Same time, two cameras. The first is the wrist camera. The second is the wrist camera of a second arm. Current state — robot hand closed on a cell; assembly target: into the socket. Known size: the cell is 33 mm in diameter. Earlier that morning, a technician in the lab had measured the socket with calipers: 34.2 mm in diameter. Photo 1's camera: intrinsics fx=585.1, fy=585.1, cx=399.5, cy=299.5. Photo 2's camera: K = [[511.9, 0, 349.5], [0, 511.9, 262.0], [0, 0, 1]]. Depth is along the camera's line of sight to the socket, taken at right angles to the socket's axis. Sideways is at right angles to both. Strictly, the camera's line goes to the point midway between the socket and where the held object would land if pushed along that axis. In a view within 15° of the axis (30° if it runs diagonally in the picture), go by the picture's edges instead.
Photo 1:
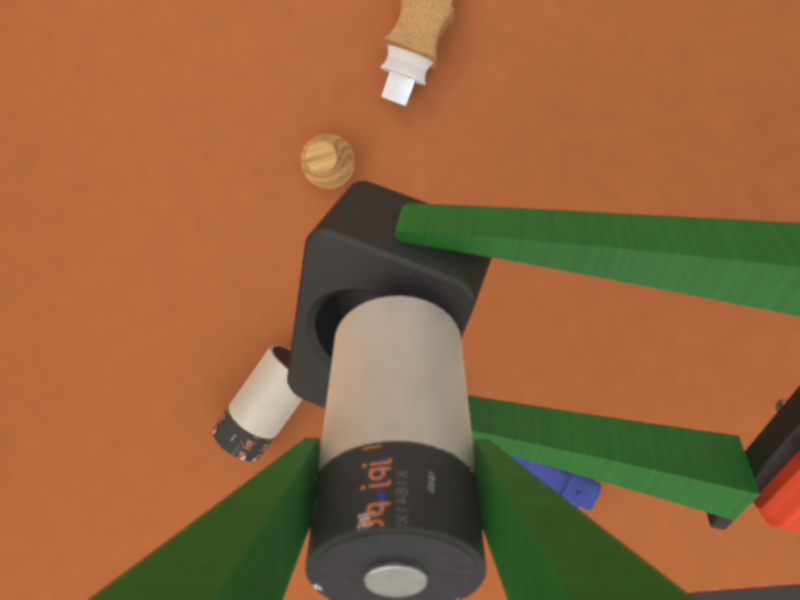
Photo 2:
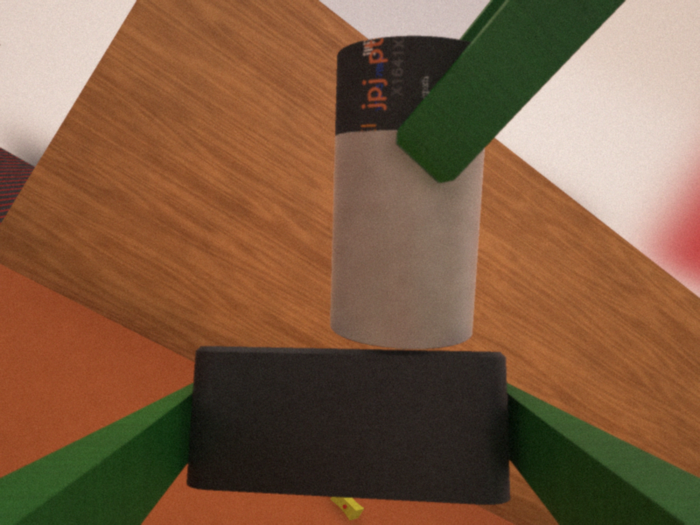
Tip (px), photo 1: x=397, y=343
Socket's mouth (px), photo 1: x=367, y=344
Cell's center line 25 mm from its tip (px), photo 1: x=397, y=419
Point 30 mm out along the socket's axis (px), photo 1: x=324, y=424
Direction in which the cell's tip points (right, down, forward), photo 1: [0.00, -0.63, 0.77]
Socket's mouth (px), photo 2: x=362, y=348
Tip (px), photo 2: x=400, y=328
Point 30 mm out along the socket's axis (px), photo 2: x=363, y=232
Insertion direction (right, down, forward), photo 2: [-0.02, 0.99, -0.17]
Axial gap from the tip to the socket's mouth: 4.9 mm
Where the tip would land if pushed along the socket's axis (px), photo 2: x=400, y=349
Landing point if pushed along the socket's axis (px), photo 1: x=403, y=332

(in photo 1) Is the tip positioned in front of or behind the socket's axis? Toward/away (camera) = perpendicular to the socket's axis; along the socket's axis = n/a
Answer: In front

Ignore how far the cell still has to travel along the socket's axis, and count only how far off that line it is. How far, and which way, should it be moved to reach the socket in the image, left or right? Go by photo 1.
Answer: 7.2 mm left

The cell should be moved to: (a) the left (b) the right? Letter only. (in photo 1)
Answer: a

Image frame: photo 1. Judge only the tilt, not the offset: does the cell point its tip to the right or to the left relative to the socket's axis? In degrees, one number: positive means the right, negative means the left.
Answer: -17

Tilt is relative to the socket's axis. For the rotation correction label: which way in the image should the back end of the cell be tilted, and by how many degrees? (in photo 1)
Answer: Left, 17°

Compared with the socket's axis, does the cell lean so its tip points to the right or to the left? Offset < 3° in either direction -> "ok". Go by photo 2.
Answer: ok

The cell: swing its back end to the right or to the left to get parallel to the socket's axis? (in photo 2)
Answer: Left
